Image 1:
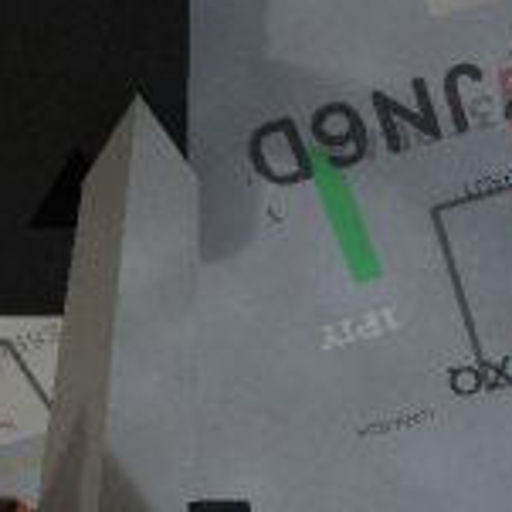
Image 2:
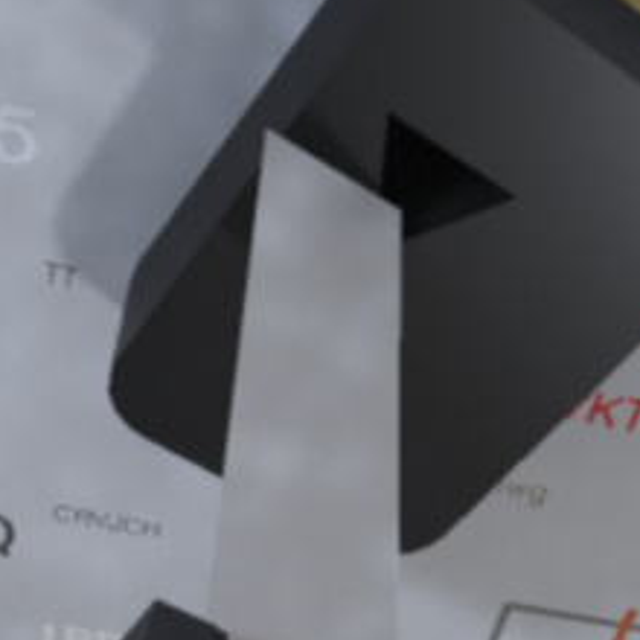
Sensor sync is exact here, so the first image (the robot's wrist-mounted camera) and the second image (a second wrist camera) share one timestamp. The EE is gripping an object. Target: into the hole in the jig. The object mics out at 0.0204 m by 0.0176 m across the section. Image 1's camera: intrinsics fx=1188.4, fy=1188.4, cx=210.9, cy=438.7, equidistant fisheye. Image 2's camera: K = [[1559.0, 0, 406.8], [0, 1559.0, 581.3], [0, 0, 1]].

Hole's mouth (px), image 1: (80, 201)
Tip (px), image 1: (140, 152)
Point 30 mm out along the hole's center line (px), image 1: (64, 306)
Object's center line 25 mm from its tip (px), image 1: (132, 234)
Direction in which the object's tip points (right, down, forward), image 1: [0.00, -0.71, 0.70]
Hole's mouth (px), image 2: (426, 189)
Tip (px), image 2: (310, 203)
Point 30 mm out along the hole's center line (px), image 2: (428, 326)
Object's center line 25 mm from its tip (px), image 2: (300, 317)
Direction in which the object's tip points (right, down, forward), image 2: [0.00, -0.71, 0.70]
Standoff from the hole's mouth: 0 mm
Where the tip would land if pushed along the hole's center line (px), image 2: (310, 202)
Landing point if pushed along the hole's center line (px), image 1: (140, 151)
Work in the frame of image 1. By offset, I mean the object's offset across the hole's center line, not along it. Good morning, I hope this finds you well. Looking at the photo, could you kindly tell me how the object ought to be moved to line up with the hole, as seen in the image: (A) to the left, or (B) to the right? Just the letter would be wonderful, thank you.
A
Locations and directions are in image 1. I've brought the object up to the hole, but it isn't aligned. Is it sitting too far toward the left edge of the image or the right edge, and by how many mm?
The right edge, 10 mm
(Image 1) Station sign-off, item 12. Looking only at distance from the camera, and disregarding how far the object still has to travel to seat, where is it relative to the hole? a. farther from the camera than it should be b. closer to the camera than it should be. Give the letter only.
b
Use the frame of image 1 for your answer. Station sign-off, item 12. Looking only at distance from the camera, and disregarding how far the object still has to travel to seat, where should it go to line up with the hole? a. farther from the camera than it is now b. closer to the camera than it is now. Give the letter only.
a
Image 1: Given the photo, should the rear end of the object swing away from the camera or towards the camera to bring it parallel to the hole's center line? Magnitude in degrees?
0°
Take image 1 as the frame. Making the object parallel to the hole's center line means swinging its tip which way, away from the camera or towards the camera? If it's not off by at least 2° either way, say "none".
none
